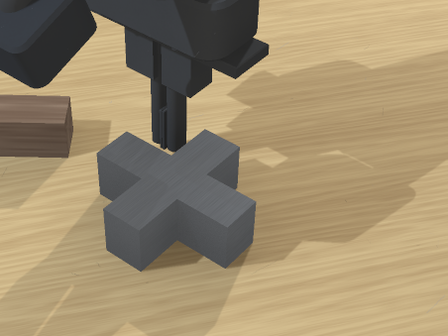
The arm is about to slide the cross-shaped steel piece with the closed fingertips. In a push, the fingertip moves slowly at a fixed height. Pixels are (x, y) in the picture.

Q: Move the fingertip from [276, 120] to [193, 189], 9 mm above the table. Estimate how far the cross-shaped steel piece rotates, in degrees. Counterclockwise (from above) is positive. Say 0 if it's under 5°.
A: 0
